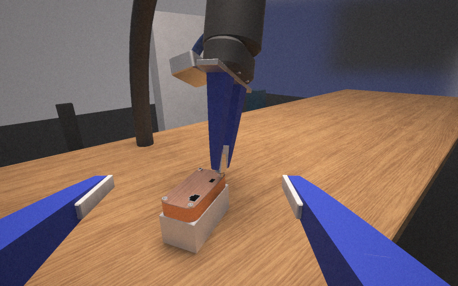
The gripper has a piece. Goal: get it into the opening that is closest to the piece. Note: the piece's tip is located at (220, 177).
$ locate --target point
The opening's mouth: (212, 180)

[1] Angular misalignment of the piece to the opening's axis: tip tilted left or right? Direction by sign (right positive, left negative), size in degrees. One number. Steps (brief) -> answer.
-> Tip at (220, 177)
20 mm back along its center line: (221, 160)
If it were straight, that would be at (219, 162)
The difference has a component of 2.3 px right
At about 0.82 px/mm, that's 2.3 / 0.82 = 2.8 mm
Its back end leans asin(2.8 / 20) = 8° that way, so its tip points left
Answer: -8

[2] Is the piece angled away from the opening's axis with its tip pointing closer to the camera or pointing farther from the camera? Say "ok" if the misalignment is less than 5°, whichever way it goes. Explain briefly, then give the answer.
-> If it were straight, the piece would be seen about 62° from end-on
It's seen about 81° from end-on
Its back end leans 81 - 62 = 19° farther from the camera, so its tip points closer to the camera
Answer: closer

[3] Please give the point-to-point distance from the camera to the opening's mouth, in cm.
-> 29.0 cm

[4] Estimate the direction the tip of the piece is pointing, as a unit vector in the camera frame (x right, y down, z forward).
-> [-0.09, 1.00, 0.01]

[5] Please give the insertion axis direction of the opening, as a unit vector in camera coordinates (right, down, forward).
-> [0.03, 0.94, 0.34]

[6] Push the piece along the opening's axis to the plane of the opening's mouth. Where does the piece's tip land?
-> (220, 179)
